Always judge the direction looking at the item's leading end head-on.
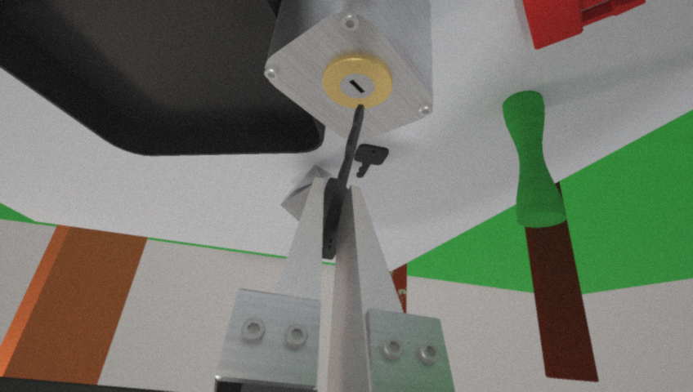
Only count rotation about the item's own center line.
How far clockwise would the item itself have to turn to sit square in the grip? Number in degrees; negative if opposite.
-24.4

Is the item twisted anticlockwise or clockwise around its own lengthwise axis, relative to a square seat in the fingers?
clockwise
